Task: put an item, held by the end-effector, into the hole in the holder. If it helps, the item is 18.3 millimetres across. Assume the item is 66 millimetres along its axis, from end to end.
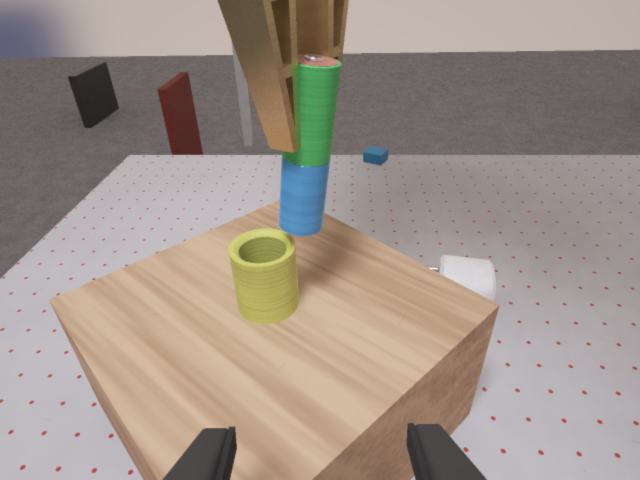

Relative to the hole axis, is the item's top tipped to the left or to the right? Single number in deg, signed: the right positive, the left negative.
7
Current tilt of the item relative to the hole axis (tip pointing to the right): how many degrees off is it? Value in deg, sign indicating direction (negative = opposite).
-7
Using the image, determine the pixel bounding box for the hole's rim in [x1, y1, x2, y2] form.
[237, 233, 286, 260]
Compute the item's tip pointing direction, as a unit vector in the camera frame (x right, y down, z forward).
[-0.09, 0.82, 0.56]
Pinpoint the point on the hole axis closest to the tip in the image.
(260, 230)
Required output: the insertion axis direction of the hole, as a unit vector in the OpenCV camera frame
[0.02, 0.83, 0.56]
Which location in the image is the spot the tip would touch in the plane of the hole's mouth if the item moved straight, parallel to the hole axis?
(301, 240)
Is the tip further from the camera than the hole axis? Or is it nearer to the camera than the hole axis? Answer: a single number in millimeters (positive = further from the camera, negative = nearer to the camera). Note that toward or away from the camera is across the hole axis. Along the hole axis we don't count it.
1.8
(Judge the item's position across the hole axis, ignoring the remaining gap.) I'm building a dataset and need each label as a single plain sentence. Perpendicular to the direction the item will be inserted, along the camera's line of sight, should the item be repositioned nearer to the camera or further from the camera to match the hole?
It should be repositioned nearer to the camera.
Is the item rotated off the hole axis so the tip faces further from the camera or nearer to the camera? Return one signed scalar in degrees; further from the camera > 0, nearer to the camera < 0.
1
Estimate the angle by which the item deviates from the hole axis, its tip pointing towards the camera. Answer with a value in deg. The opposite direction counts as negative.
-1
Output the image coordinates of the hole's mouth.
(262, 246)
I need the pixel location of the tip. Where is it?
(300, 224)
